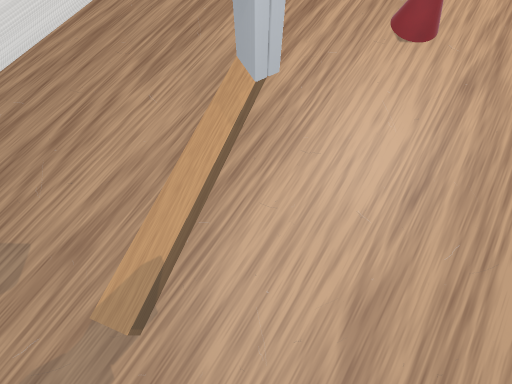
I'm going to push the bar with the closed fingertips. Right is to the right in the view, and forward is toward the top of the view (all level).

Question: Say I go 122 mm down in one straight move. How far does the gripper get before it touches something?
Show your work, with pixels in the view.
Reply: Path of the gripper's tip: [257, 65] to [257, 180]
Height above the table: 133 mm to 11 mm
Nothing is in the way.
Answer: All the way
